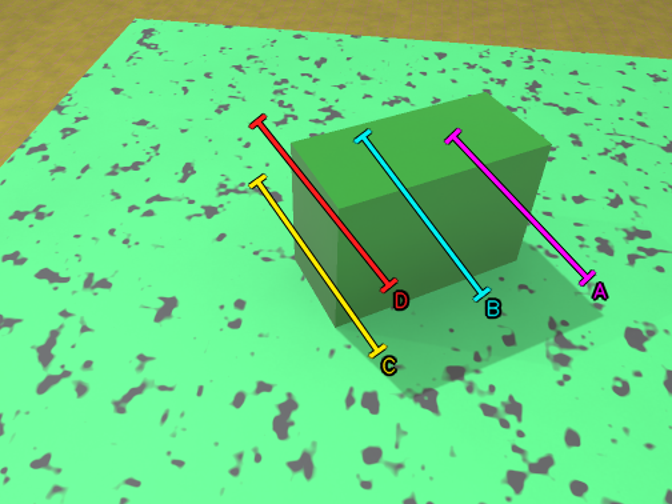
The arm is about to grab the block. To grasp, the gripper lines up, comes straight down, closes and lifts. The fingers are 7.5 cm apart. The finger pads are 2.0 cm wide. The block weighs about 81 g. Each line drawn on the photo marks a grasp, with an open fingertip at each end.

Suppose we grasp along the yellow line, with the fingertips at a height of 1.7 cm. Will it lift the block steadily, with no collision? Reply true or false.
true
